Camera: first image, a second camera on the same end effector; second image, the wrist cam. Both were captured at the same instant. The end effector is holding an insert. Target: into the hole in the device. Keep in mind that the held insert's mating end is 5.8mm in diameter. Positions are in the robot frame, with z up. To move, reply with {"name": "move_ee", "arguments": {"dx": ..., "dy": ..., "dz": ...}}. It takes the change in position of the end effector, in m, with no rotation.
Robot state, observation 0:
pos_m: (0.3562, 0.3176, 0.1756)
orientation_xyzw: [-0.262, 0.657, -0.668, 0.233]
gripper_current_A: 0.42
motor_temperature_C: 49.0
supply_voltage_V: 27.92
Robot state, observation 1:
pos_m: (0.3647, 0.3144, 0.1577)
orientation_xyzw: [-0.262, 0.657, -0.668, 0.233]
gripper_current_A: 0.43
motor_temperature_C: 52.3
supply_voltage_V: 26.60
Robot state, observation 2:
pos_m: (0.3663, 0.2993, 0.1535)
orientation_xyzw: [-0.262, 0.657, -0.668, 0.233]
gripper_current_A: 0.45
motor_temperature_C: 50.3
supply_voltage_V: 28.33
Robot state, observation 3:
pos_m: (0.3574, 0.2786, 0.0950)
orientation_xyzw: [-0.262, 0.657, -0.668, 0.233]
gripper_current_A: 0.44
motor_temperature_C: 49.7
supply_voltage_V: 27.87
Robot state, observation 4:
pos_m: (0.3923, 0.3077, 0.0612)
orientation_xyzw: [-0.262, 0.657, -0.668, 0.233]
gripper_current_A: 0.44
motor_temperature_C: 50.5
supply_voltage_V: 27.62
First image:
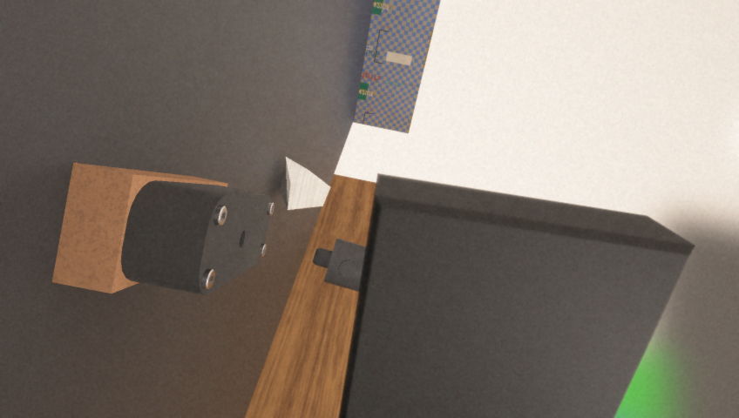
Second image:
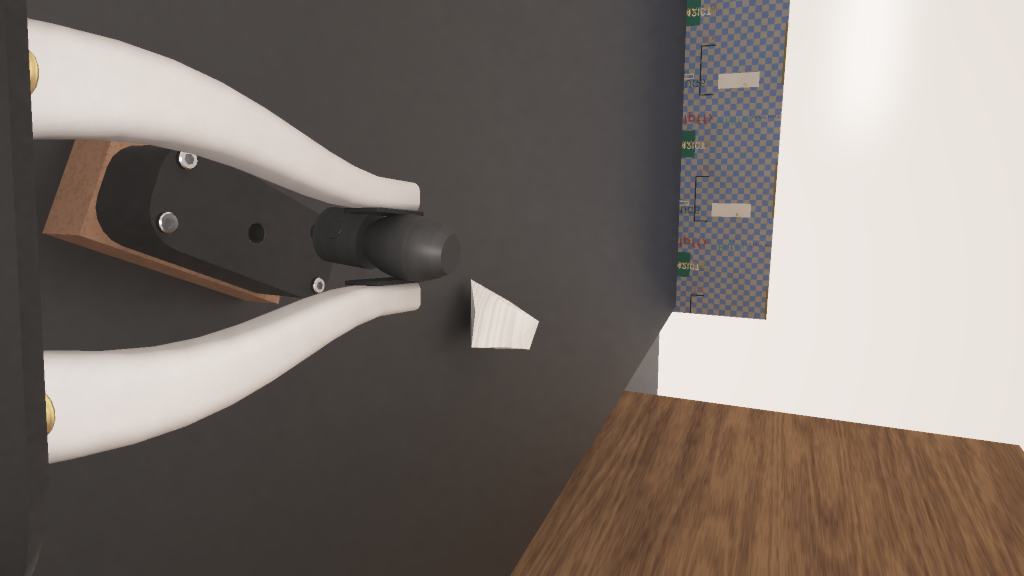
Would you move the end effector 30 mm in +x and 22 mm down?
{"name": "move_ee", "arguments": {"dx": 0.0300, "dy": 0.0000, "dz": -0.0220}}
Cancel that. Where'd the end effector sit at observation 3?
(0.3574, 0.2786, 0.0950)
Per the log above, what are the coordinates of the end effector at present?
(0.3923, 0.3077, 0.0612)
